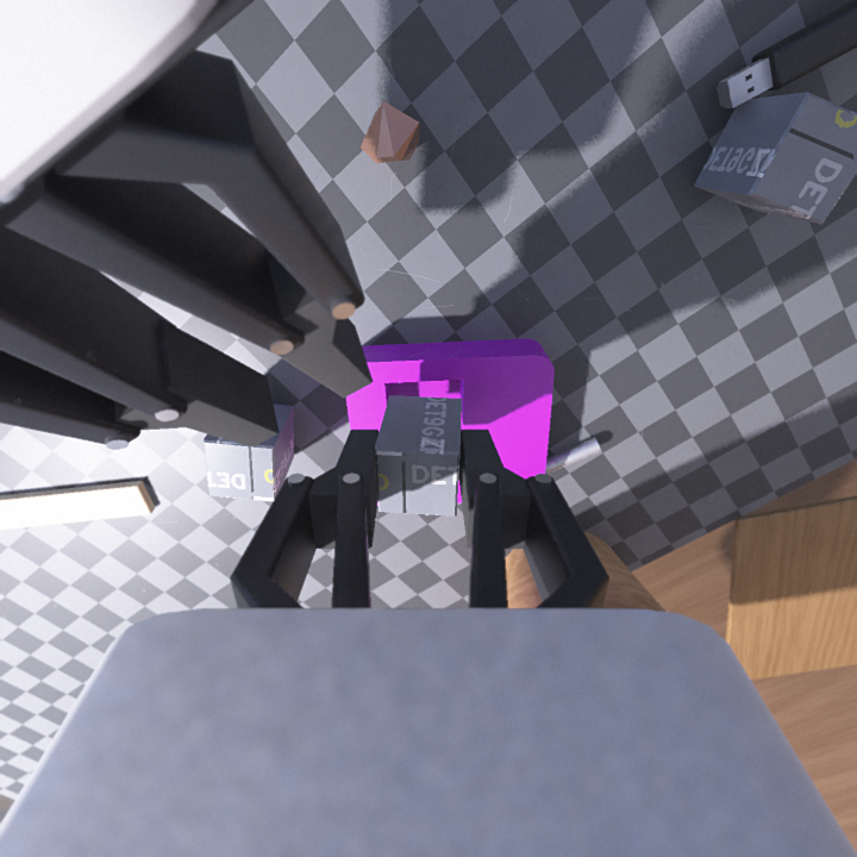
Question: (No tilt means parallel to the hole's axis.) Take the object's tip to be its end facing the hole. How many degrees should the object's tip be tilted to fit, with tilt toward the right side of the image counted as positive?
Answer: -5.1°
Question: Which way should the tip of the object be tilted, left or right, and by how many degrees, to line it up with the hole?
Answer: Left, 5.1 degrees
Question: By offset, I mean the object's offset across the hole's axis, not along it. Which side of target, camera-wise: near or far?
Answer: Near.
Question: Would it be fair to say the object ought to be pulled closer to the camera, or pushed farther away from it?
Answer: pushed
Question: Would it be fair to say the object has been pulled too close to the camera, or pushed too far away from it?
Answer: pulled
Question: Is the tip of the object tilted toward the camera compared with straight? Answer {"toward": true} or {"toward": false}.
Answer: {"toward": true}
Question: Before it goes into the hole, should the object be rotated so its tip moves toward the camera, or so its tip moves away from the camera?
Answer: It should be rotated so its tip moves away from the camera.
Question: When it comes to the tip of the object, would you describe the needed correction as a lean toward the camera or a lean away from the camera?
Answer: Away
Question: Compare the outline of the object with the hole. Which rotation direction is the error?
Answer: Clockwise
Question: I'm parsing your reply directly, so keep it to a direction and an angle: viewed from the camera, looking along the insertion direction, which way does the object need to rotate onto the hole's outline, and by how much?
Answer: counterclockwise 2.7°
